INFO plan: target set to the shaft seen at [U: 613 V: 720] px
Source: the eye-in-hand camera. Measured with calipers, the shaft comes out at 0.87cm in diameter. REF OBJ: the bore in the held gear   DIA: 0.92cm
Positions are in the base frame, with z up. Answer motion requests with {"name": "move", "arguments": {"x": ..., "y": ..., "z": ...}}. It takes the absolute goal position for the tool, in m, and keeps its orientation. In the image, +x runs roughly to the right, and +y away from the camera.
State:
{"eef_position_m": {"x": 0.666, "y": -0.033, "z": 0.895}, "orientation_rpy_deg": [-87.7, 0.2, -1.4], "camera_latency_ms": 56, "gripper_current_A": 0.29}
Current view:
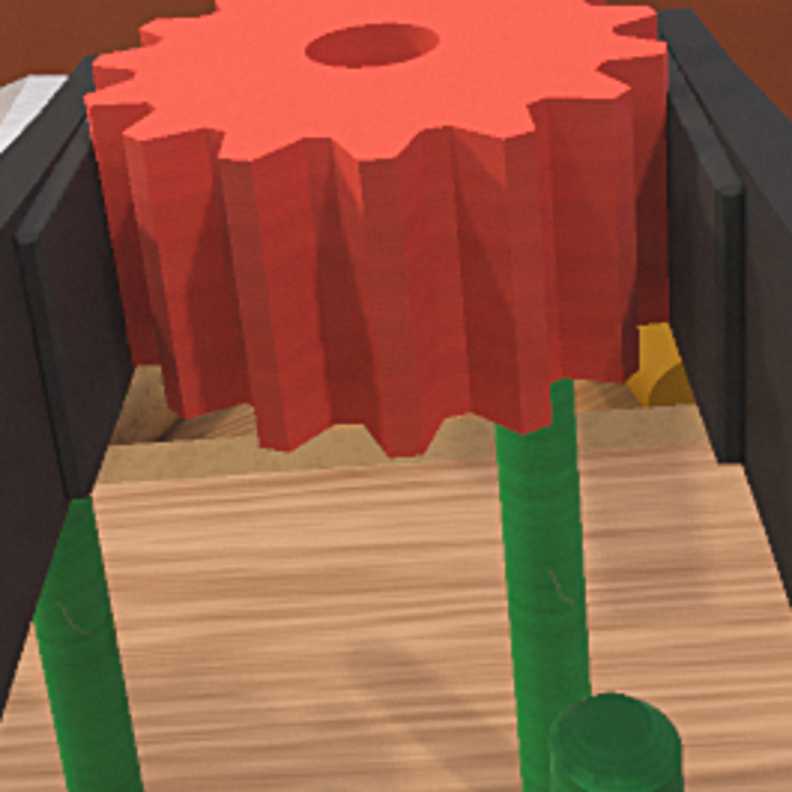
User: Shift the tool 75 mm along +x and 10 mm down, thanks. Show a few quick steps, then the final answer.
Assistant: Now at {"x": 0.666, "y": -0.033, "z": 0.895}
Move by {"x": 0.075, "y": 0.000, "z": -0.010}
x: 0.666 + 0.075 = 0.741
y: -0.033 + 0.000 = -0.033
z: 0.895 - 0.010 = 0.885
Answer: {"name": "move", "arguments": {"x": 0.741, "y": -0.033, "z": 0.885}}
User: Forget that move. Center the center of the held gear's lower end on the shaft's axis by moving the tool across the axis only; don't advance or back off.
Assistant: {"name": "move", "arguments": {"x": 0.678, "y": -0.049, "z": 0.895}}
